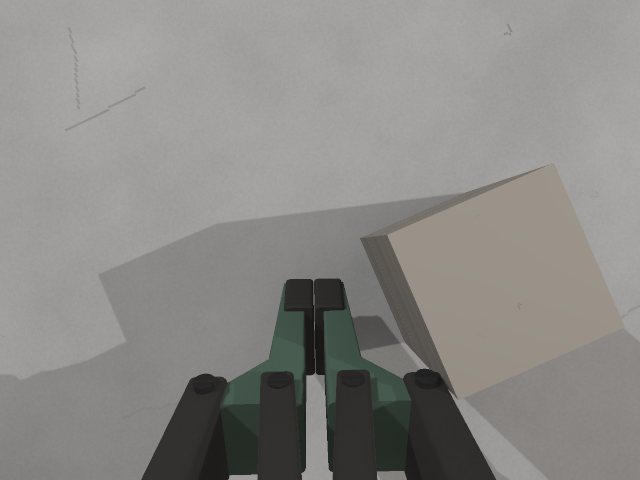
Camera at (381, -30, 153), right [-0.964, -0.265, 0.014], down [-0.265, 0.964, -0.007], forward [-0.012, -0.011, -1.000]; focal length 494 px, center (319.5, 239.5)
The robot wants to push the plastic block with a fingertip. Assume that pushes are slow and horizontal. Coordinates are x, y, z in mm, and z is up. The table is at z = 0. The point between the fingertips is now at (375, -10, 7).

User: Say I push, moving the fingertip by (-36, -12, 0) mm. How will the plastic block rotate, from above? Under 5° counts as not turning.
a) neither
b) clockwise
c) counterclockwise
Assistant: c

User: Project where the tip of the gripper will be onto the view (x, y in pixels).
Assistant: (443, 303)

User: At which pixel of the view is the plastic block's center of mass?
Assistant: (462, 272)
